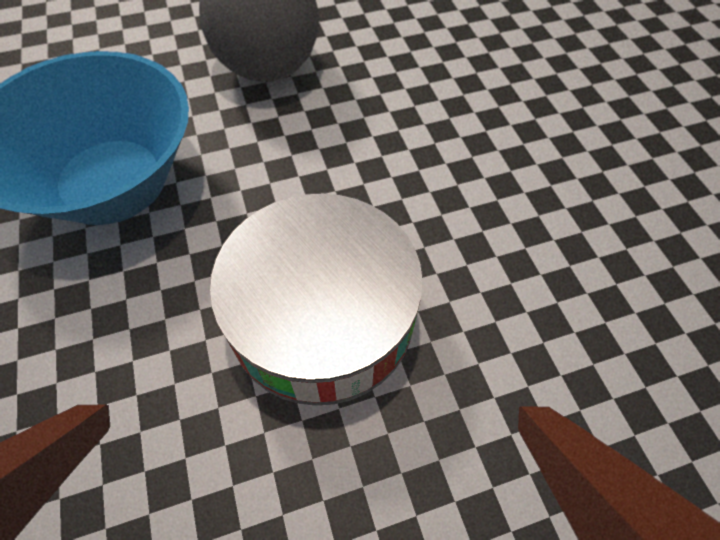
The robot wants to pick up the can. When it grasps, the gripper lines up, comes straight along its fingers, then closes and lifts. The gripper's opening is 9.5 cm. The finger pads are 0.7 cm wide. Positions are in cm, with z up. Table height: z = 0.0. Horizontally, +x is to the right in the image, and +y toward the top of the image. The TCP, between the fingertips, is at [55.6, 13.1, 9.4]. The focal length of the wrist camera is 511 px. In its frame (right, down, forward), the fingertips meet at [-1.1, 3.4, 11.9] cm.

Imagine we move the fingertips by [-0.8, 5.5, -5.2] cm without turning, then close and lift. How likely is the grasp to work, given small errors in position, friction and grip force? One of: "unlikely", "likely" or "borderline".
unlikely

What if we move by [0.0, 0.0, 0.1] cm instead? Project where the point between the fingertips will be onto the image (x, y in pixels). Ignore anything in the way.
[314, 415]

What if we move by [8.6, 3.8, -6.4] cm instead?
[558, 359]

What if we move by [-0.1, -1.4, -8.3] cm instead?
[326, 516]

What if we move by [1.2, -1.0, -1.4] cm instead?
[366, 473]

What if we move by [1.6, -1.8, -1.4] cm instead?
[381, 506]

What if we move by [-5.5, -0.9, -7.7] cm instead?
[173, 500]

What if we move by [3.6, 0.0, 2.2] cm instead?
[489, 386]

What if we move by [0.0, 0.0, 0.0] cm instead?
[314, 418]
